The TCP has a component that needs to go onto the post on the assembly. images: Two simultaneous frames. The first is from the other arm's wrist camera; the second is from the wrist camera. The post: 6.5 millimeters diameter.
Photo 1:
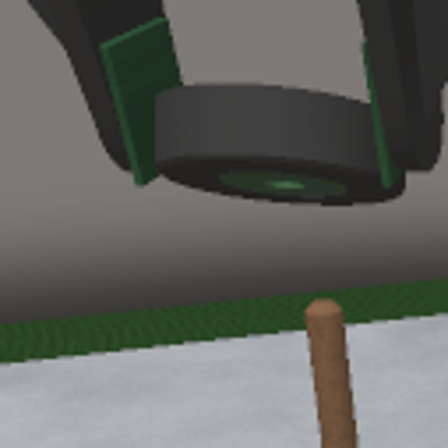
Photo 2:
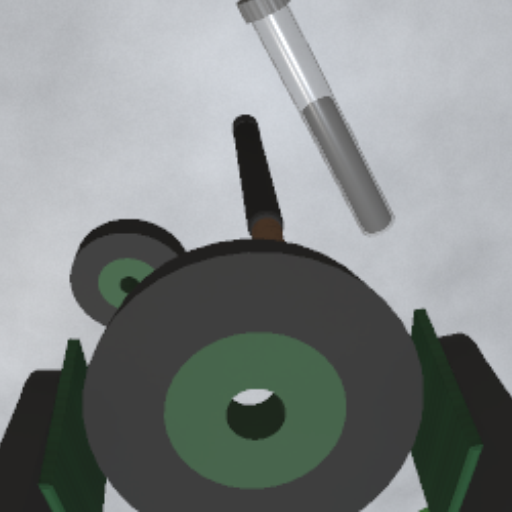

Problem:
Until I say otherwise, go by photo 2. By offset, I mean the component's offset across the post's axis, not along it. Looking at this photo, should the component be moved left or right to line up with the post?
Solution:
It should be moved right.
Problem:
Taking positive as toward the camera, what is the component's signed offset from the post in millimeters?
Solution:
+7.6 mm
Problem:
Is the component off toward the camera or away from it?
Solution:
toward
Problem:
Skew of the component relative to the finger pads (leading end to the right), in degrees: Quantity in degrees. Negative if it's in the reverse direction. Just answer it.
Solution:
-1
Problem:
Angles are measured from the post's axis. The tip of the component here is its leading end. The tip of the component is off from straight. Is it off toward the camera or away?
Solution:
away
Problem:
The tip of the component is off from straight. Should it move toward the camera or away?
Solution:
toward
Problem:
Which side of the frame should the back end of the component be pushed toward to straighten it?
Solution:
Left
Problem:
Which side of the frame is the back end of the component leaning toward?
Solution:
Right
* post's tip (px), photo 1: [322, 302]
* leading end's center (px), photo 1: [283, 184]
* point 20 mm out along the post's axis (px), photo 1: [307, 182]
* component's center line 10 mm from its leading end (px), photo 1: [284, 124]
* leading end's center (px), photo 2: [250, 381]
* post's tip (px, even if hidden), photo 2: [288, 337]
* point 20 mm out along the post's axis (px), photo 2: [306, 418]
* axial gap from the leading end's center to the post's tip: 18.4 mm
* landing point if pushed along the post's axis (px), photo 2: [242, 308]
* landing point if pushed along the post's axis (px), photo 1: [297, 291]
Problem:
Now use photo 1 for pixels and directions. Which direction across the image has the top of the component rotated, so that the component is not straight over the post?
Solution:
Right
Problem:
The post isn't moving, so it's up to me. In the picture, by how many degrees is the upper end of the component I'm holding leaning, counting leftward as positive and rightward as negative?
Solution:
-8°
